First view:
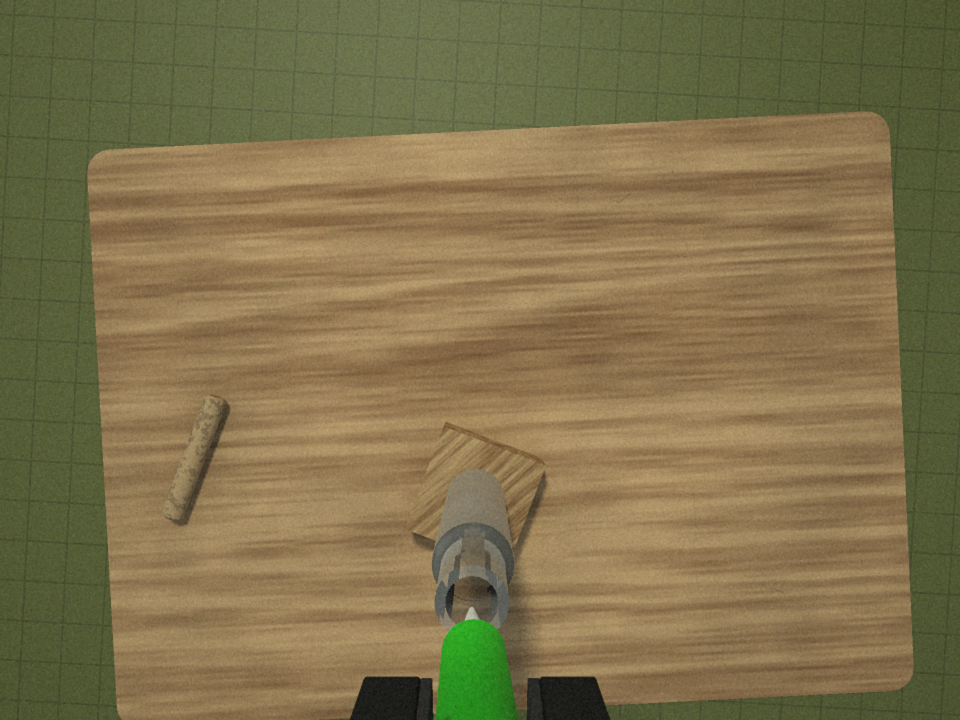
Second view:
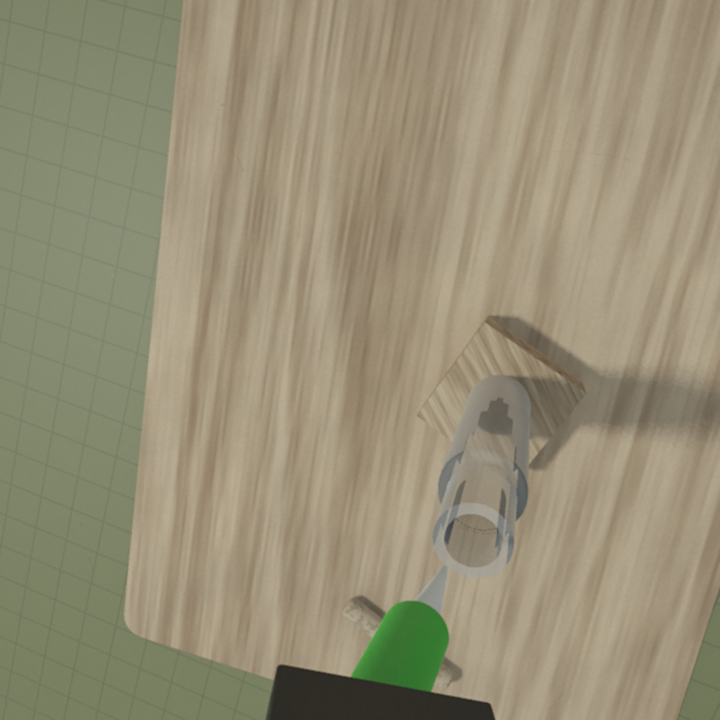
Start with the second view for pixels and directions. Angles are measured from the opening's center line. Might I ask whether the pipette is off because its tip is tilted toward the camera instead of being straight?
No
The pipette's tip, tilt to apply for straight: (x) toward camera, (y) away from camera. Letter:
x
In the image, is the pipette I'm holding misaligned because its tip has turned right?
Yes
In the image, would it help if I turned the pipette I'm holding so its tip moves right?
No
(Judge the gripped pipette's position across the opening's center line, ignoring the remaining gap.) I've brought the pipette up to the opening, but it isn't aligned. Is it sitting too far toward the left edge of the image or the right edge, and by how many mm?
The left edge, 4 mm
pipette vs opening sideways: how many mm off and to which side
4 mm, left
